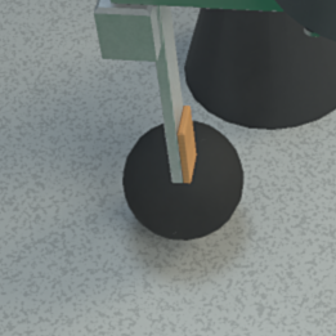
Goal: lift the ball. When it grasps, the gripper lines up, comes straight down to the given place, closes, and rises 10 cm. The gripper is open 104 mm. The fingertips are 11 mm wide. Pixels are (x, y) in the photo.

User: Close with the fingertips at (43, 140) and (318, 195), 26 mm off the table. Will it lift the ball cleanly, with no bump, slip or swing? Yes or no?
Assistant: Yes
